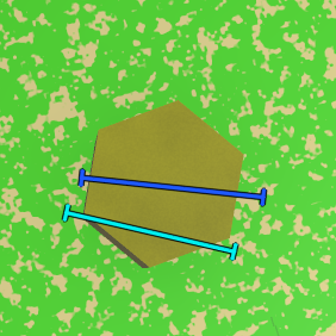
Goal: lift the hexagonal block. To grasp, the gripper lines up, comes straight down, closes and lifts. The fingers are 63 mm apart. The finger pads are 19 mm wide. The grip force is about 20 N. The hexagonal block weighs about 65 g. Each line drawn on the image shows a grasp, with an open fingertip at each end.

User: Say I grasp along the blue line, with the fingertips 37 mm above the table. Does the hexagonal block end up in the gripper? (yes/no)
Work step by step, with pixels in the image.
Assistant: Open fingertips: (81, 177) and (263, 197)
Way in: clear.
Between the pads: nothing. They close 6 mm short of it.
Answer: no
